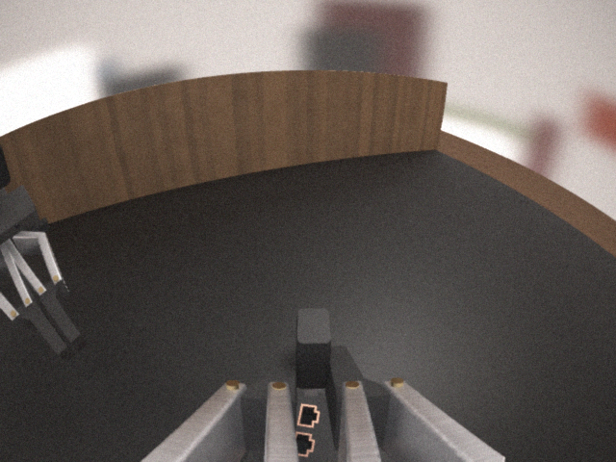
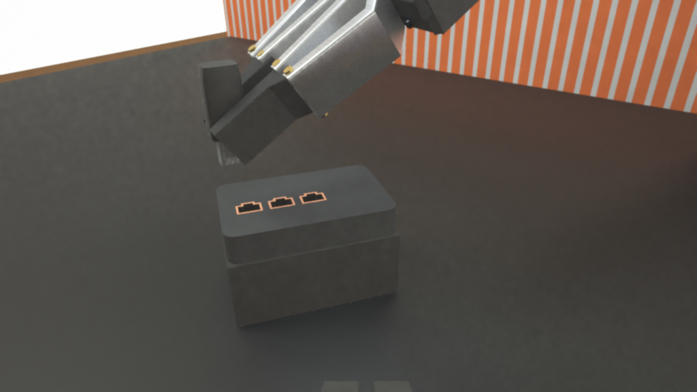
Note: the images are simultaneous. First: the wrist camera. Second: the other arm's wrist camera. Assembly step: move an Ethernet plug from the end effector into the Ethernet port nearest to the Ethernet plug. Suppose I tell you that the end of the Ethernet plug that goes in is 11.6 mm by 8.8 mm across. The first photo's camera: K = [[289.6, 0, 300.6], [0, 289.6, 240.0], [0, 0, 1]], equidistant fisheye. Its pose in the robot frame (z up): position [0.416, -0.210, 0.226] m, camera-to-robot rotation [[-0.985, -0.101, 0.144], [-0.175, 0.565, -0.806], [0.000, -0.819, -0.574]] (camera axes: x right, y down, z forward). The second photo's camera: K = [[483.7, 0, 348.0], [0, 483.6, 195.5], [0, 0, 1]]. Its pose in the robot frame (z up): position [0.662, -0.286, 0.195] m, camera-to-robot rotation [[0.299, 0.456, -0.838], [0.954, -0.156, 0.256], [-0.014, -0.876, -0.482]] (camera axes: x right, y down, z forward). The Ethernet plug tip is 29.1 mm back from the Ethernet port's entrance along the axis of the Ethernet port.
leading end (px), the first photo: (310, 386)
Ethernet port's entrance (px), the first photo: (307, 415)
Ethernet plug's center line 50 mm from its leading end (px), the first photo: (313, 327)
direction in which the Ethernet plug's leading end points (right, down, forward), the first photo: [0.00, 0.82, 0.57]
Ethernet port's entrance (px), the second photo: (249, 208)
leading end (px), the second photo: (231, 162)
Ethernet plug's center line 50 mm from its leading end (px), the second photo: (218, 66)
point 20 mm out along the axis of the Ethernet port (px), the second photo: (244, 176)
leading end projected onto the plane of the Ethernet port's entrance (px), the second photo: (238, 209)
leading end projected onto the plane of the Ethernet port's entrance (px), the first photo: (309, 406)
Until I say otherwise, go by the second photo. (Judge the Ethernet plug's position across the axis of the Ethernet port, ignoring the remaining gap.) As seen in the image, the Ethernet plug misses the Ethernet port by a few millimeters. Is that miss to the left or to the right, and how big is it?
To the left, 6 mm
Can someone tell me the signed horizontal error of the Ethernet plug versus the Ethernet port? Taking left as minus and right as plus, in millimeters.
-6 mm
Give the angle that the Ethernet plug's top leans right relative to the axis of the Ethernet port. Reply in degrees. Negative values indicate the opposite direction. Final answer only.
0
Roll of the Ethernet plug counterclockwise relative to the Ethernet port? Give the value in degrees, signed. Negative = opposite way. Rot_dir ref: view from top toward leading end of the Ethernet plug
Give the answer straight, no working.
10
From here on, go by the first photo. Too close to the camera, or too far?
Too far.
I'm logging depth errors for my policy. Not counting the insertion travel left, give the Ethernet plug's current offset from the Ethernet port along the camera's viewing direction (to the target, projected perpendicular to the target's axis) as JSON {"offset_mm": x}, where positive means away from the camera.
{"offset_mm": 6}
